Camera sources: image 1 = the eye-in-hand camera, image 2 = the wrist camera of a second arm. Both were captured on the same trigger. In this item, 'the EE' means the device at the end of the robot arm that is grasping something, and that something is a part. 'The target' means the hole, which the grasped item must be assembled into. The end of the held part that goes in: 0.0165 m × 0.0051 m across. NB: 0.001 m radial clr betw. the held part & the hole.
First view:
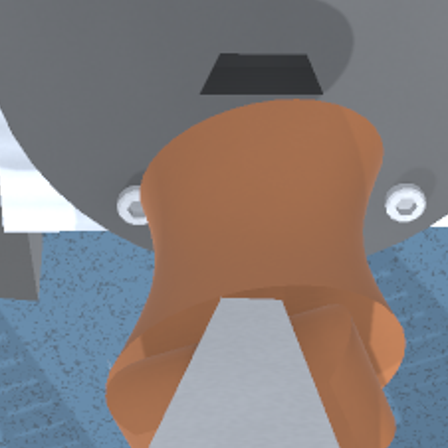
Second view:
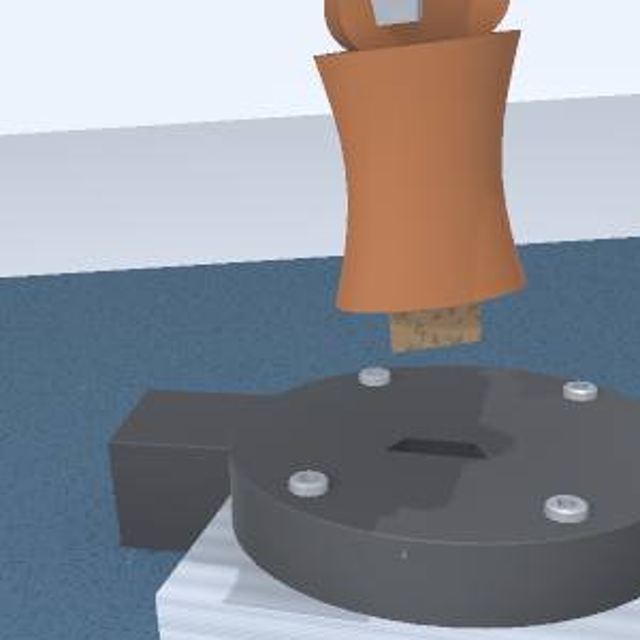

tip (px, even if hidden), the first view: (261,142)
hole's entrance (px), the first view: (262,74)
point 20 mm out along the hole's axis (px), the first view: (273,140)
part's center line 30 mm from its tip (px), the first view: (257,262)
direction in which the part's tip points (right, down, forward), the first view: [-0.04, -0.59, 0.81]
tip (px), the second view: (433,343)
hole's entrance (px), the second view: (438,447)
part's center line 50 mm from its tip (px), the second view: (417,49)
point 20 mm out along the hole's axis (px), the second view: (442,346)
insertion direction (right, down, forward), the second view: [0.03, 0.90, 0.44]
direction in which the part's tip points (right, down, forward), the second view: [0.12, 0.91, 0.40]
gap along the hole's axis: 20.5 mm
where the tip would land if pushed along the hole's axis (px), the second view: (429,446)
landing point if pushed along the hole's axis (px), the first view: (251,74)
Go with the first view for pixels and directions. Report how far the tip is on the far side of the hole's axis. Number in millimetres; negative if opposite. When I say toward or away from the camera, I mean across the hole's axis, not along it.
-0.4
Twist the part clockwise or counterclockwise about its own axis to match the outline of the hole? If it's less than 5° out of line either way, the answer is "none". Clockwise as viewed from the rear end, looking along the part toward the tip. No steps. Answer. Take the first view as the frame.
clockwise
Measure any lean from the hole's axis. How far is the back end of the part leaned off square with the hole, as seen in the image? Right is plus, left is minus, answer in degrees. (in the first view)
-5°
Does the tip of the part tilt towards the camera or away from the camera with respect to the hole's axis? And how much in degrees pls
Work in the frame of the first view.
away, 2°
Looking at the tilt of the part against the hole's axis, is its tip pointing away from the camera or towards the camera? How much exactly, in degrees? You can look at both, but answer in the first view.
away, 2°
